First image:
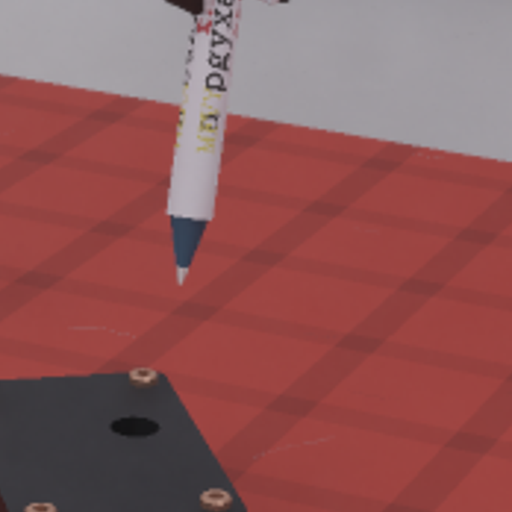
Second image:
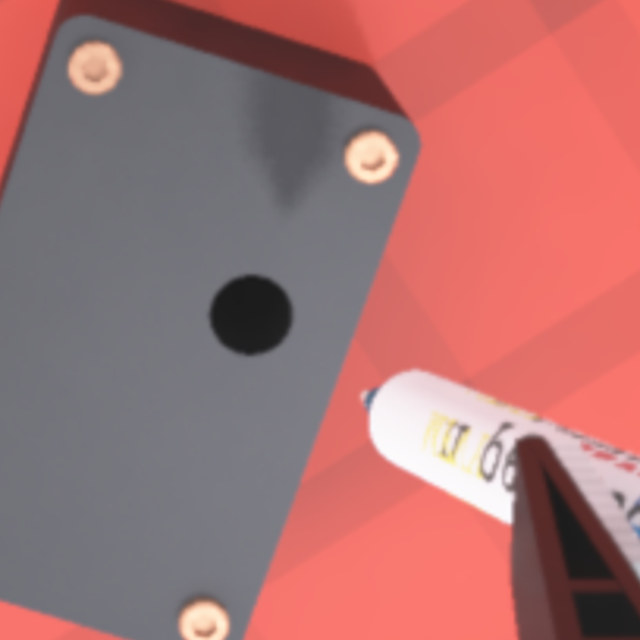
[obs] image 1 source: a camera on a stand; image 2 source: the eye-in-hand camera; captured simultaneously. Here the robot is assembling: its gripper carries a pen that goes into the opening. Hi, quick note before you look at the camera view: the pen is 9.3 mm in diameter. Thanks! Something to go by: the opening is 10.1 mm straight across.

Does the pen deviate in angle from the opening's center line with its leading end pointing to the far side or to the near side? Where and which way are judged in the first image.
near side

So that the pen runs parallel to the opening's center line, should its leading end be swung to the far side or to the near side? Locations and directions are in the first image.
far side

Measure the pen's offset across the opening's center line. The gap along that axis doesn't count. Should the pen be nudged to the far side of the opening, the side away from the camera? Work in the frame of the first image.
No

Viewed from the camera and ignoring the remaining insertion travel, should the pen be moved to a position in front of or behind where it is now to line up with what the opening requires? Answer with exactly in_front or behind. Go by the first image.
in_front

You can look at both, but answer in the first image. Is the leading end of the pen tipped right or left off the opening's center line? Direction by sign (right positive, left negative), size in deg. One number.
-5

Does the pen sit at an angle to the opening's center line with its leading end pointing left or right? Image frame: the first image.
left
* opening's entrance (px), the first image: (135, 426)
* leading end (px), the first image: (180, 283)
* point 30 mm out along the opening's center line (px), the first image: (140, 287)
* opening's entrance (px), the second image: (251, 315)
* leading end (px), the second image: (365, 396)
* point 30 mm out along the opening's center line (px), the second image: (272, 405)
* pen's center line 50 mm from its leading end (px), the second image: (585, 497)
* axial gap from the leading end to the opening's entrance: 29.0 mm
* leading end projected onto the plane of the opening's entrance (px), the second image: (333, 310)
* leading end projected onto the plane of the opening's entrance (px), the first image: (174, 417)

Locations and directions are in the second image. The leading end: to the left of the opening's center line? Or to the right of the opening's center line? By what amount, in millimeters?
right, 9.6 mm
